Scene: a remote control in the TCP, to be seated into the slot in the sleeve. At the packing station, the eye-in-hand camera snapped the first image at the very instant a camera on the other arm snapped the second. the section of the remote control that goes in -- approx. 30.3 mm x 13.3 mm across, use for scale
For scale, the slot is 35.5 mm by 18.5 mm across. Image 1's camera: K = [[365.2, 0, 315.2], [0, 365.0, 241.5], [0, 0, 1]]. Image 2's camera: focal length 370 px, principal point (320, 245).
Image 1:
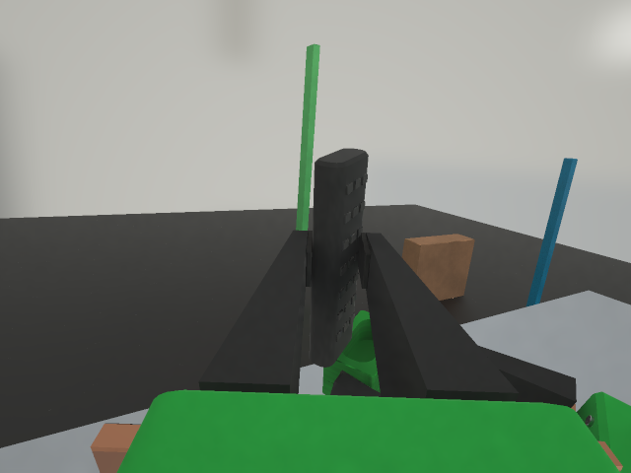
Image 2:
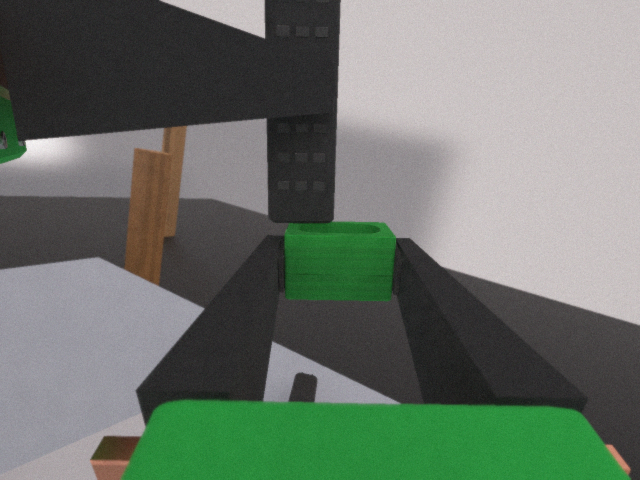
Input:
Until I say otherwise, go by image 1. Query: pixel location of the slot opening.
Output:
(366, 339)

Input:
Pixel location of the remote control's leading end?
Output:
(331, 348)

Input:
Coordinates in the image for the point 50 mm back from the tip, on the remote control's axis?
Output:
(336, 264)

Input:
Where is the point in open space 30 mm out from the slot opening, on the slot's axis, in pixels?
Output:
(372, 292)

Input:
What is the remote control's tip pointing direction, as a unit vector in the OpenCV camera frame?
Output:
[-0.03, 0.90, 0.44]

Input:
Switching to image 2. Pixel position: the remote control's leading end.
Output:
(301, 220)

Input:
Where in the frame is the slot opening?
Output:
(338, 228)

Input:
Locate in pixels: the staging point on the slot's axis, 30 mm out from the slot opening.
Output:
(341, 157)

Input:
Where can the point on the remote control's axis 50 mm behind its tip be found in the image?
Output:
(302, 106)

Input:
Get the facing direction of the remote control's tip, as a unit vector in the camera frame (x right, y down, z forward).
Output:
[-0.02, 0.96, 0.27]

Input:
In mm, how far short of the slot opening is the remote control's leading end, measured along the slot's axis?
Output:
0.2 mm

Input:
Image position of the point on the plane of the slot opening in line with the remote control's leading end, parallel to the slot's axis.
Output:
(301, 221)

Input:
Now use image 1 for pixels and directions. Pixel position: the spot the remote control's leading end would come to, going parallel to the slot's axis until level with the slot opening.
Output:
(331, 348)

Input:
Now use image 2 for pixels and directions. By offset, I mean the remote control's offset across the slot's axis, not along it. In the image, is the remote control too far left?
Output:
Yes

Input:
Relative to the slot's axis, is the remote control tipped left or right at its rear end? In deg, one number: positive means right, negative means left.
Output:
0

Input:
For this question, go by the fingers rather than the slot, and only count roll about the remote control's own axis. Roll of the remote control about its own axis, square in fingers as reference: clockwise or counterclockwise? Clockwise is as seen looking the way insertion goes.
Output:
Clockwise

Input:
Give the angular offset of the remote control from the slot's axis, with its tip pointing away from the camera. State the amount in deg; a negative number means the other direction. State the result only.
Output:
0

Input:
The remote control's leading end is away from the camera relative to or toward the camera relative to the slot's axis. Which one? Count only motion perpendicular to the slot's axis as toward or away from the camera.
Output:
Away

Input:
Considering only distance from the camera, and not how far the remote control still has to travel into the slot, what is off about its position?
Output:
It is too far from the camera
